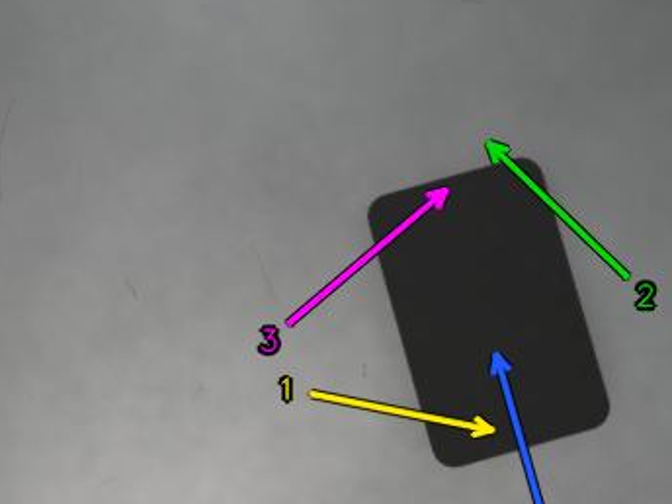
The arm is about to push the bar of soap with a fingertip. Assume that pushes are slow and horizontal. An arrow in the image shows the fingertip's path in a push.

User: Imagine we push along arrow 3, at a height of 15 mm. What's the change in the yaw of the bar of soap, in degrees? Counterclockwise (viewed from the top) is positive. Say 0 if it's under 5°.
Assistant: -34
